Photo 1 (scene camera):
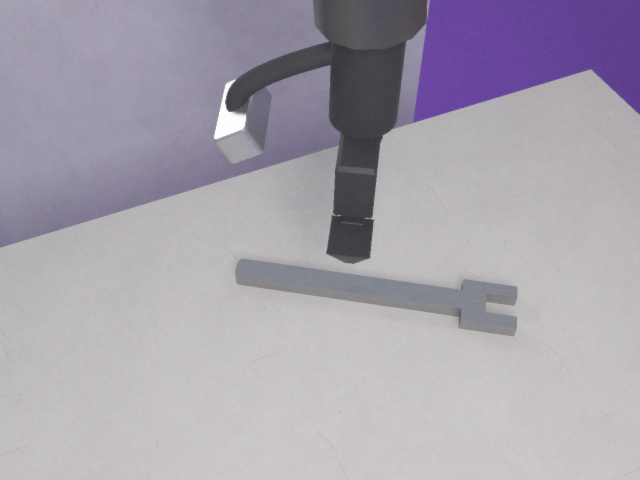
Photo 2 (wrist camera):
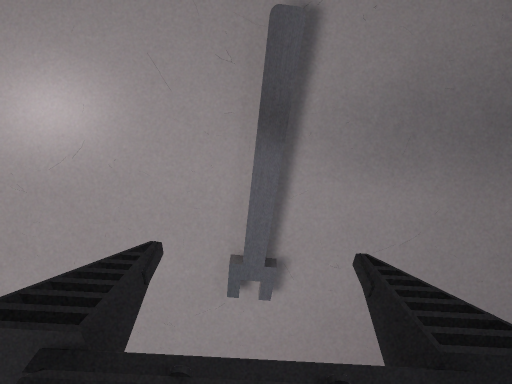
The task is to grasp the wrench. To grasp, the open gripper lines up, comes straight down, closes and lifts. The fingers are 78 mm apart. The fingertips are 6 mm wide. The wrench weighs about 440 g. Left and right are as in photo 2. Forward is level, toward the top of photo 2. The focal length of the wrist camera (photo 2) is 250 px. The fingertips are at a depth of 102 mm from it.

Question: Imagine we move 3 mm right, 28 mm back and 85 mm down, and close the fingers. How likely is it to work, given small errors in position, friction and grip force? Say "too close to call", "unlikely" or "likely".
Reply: too close to call

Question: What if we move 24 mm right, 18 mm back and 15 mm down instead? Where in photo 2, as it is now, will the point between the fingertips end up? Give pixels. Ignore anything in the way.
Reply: (306, 261)

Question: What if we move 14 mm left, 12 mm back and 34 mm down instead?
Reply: (233, 226)
